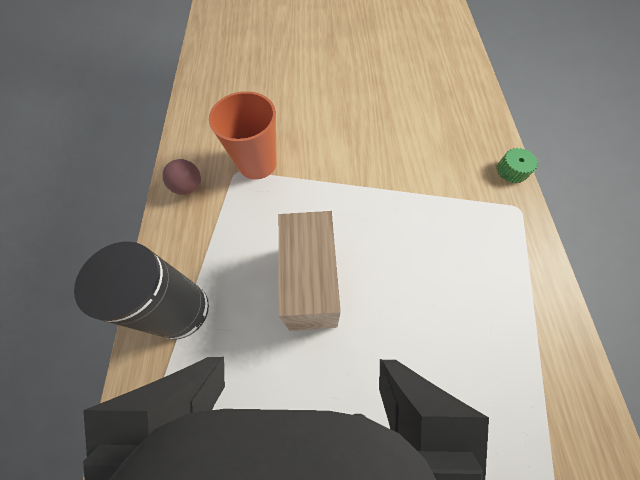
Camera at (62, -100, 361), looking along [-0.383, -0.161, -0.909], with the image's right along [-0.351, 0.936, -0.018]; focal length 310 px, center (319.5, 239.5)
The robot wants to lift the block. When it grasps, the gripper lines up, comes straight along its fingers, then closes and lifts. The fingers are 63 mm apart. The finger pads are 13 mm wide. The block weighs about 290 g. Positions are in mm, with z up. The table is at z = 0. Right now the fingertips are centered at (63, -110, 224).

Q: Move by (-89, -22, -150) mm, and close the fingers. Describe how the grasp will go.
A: A finger hits the block on the way in.

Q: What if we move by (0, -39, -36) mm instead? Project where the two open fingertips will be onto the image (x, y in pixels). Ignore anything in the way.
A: (180, 346) and (297, 347)

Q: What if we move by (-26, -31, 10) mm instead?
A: (182, 282) and (329, 284)

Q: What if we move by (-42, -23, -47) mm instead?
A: (246, 290) and (350, 291)

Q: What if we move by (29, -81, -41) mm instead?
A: (88, 371) and (205, 372)
